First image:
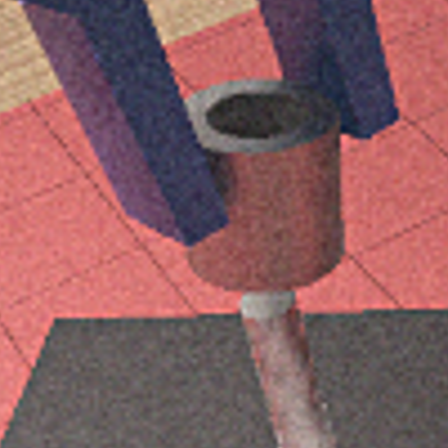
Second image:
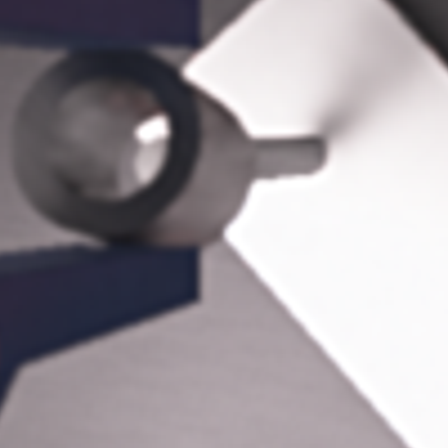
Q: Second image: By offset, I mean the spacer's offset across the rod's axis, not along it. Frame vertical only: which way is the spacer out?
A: Toward the bottom
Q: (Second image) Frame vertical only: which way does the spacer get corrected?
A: Toward the top
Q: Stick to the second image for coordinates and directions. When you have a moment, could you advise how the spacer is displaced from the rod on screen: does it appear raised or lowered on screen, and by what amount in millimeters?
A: Lowered, 0.8 mm
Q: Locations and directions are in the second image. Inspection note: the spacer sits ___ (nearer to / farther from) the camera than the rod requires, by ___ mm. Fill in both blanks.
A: Nearer to, 4.2 mm
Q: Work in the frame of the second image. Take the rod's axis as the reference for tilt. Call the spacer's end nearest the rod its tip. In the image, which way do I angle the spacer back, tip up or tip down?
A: Tip up
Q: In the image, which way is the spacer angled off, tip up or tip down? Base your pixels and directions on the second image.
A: Tip down
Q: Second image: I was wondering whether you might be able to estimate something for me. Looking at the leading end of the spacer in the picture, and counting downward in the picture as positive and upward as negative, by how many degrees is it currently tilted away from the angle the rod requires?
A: +11°
